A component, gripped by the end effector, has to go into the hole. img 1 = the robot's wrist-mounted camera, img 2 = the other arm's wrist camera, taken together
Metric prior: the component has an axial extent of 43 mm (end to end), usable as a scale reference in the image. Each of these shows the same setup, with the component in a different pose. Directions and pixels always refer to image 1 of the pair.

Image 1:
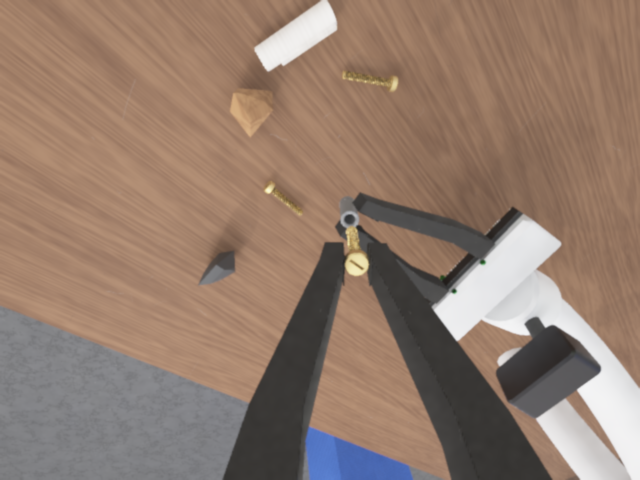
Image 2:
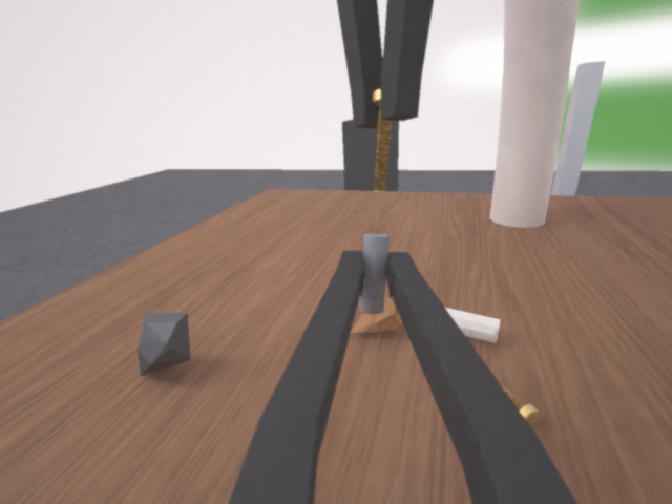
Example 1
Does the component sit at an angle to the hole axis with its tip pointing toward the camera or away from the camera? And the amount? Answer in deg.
0°
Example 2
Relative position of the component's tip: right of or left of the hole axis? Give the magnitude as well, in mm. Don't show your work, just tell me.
0.0 mm
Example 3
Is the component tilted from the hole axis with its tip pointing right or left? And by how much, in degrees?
0°
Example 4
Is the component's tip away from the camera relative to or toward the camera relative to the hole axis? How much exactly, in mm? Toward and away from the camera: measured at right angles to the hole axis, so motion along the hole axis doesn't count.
0.0 mm
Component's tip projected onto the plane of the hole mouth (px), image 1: (349, 219)
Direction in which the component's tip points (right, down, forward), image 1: [0.03, -0.38, 0.92]

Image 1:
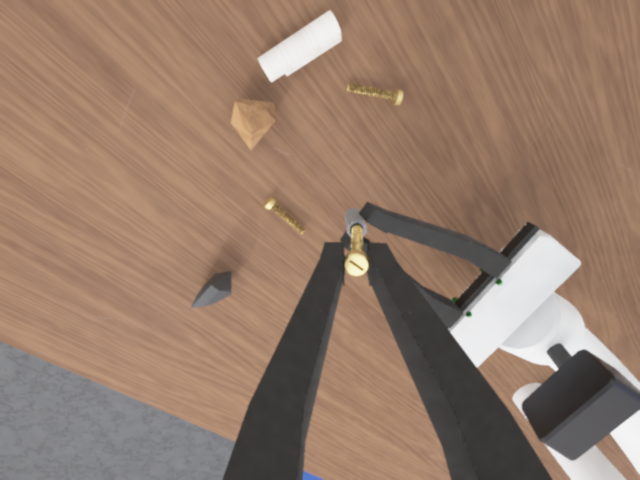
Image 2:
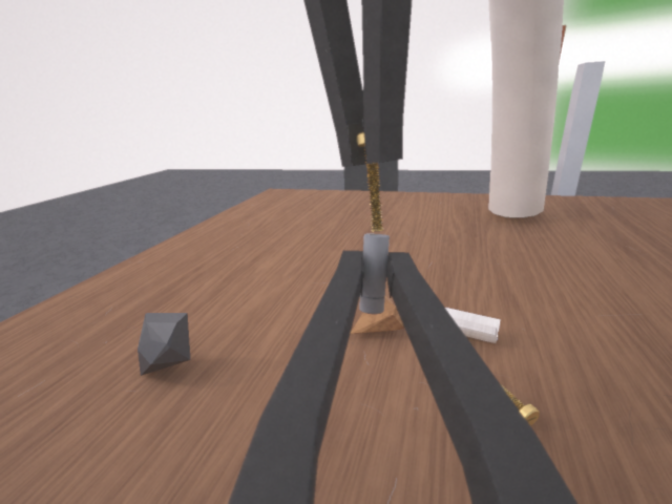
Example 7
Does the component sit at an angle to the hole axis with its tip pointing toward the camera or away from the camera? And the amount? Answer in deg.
Toward, 5°
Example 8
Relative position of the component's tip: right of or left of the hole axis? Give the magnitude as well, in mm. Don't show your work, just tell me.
Right, 0.1 mm
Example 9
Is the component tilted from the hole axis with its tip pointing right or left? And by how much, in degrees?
Right, 6°
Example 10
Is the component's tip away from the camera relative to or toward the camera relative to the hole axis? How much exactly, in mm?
Toward, 0.3 mm
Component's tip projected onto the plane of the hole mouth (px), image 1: (356, 229)
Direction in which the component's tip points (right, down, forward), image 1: [0.11, -0.40, 0.91]

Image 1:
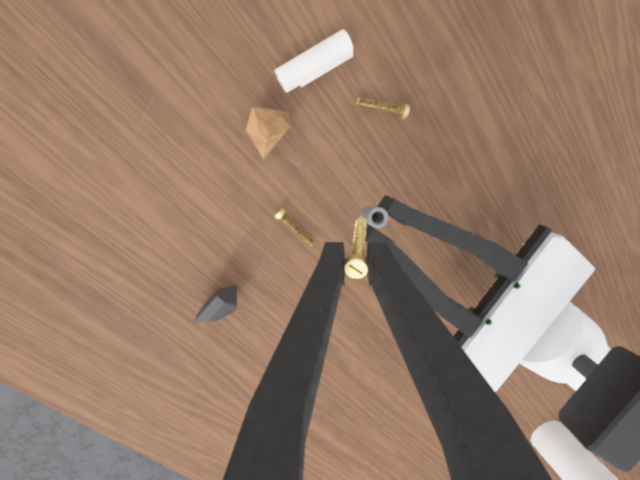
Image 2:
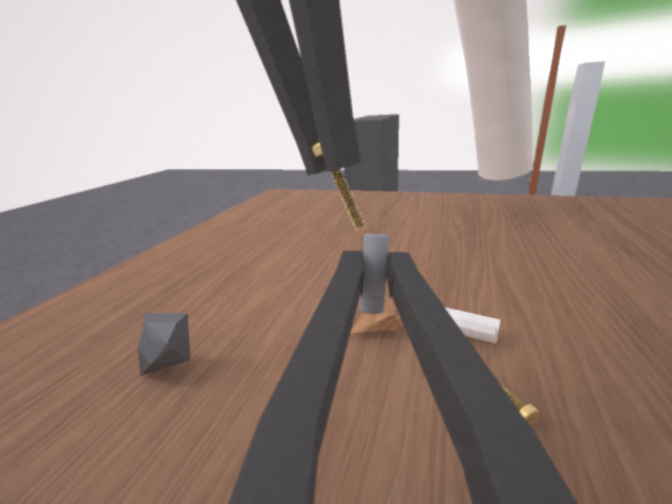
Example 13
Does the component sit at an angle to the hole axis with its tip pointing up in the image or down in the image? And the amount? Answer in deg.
Up, 26°
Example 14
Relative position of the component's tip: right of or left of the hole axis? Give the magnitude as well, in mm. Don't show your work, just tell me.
Left, 9.8 mm
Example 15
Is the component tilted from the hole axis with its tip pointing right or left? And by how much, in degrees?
Right, 9°
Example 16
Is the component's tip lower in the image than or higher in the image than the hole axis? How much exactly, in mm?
Lower, 2.2 mm
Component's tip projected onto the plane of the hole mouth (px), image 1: (360, 221)
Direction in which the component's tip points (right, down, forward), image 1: [0.16, -0.55, 0.82]

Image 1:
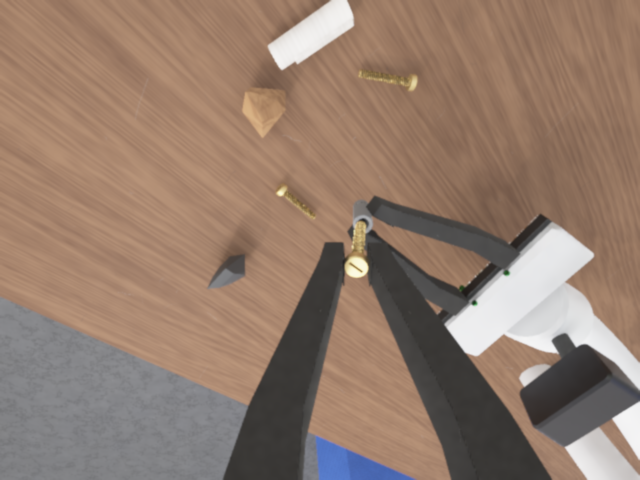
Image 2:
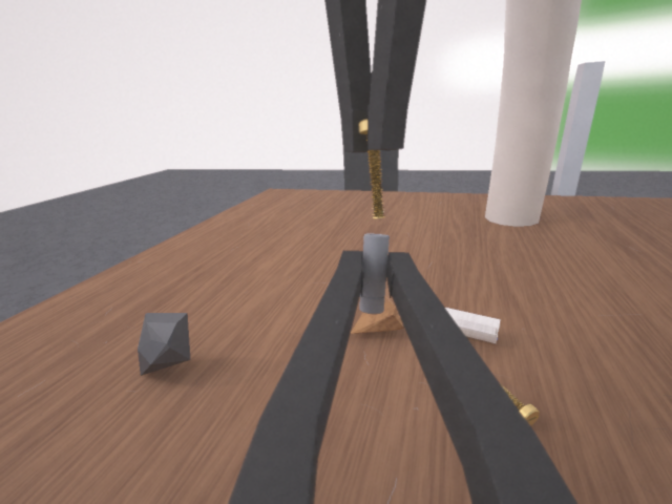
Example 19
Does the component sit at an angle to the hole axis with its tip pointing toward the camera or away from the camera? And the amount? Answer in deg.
Toward, 7°
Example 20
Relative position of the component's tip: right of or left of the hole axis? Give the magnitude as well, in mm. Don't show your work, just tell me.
Left, 1.4 mm
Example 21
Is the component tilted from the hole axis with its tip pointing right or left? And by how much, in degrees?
Right, 5°
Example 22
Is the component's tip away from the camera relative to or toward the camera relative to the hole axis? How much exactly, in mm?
Toward, 2.0 mm
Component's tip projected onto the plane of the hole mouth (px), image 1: (360, 221)
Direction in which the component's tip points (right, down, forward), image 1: [0.16, -0.48, 0.86]

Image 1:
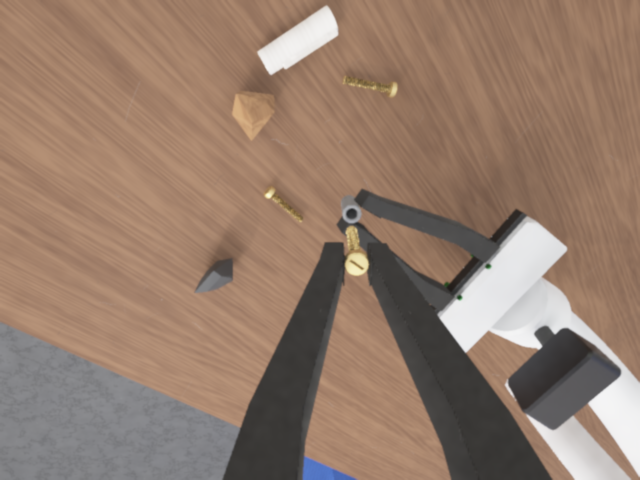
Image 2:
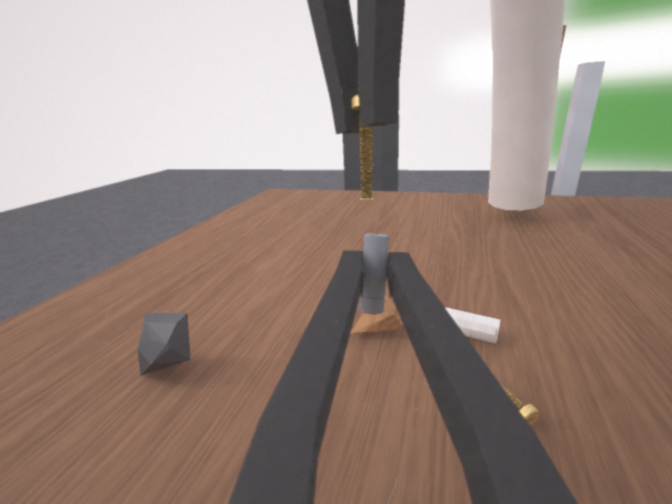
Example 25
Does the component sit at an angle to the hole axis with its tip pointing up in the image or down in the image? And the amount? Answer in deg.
Up, 5°
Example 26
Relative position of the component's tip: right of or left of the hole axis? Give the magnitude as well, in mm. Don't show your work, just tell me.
Left, 1.0 mm
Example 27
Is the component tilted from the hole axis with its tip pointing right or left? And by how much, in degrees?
0°
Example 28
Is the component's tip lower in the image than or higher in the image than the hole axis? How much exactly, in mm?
Lower, 6.2 mm
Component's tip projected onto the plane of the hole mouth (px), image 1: (350, 223)
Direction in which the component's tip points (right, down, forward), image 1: [0.03, -0.38, 0.92]

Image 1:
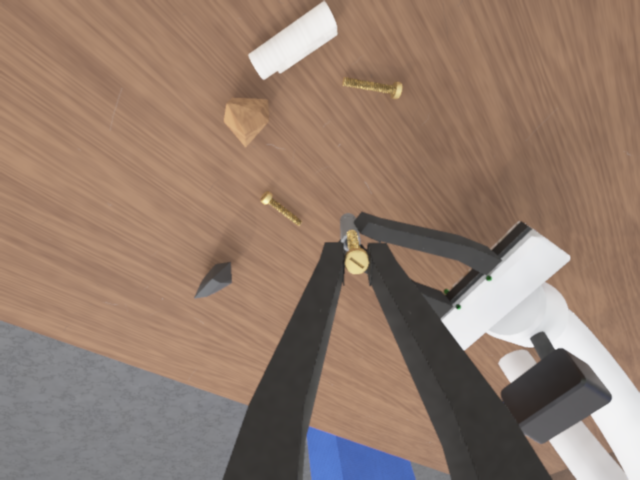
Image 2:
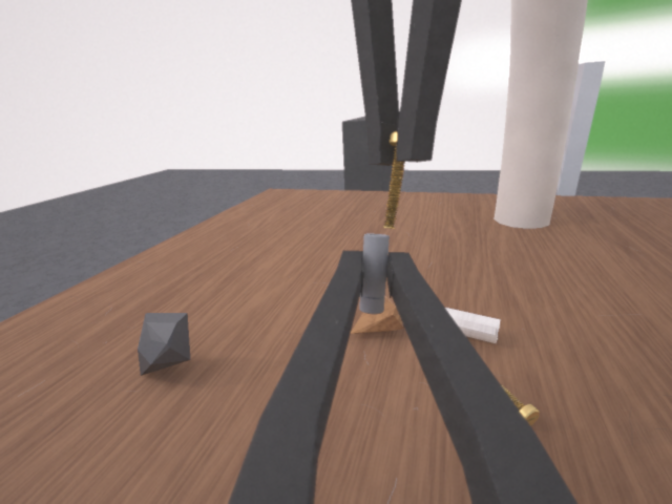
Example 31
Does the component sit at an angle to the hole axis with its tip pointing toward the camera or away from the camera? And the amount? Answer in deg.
Away, 6°
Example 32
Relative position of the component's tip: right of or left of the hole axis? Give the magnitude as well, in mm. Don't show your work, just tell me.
Right, 1.2 mm
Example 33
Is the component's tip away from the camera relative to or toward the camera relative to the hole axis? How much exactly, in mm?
Toward, 6.7 mm
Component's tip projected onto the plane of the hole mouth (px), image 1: (351, 232)
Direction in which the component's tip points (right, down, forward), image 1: [0.04, -0.31, 0.95]
